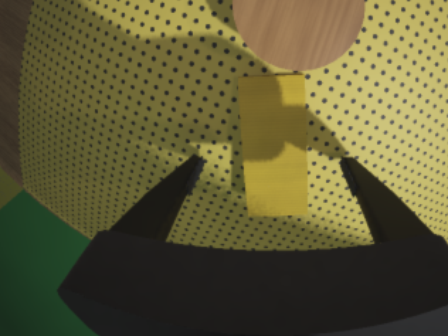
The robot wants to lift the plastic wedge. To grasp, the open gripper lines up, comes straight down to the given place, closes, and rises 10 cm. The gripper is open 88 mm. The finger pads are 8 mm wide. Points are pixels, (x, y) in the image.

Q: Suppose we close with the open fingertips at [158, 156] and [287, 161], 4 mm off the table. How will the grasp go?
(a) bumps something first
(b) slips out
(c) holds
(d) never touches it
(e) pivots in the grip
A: a
